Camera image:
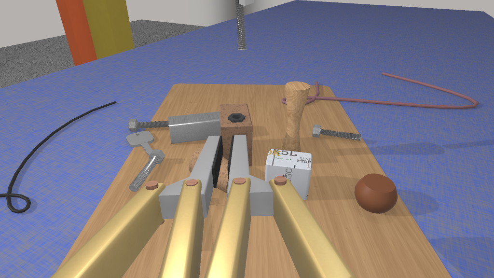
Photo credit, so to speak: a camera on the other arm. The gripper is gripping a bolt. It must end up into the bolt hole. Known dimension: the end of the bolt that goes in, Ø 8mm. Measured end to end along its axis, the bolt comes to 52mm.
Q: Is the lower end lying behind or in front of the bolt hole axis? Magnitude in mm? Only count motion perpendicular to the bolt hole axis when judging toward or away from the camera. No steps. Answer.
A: 5.7 mm behind

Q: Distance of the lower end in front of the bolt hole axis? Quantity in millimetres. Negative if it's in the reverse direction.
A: -5.7

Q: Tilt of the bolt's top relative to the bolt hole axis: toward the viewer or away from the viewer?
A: away

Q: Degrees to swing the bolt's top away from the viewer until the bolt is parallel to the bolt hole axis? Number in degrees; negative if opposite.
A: -10

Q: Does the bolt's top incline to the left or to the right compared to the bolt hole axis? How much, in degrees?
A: 4 deg left

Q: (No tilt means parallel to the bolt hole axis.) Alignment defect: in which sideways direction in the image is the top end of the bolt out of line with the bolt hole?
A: Left
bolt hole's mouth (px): [236, 116]
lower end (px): [242, 49]
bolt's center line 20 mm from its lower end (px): [240, 24]
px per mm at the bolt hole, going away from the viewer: 0.5
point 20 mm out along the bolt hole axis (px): [236, 96]
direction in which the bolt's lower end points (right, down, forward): [0.06, 0.93, 0.36]
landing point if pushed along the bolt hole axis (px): [242, 113]
